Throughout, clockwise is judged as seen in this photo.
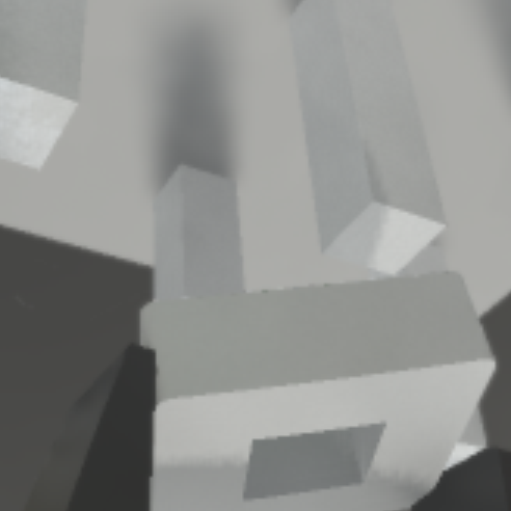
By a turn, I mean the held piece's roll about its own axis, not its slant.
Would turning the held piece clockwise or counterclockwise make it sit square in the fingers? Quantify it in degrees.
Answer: 25° clockwise

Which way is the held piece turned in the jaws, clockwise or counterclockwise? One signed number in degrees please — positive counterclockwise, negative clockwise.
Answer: 25

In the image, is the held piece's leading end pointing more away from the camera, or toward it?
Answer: Away
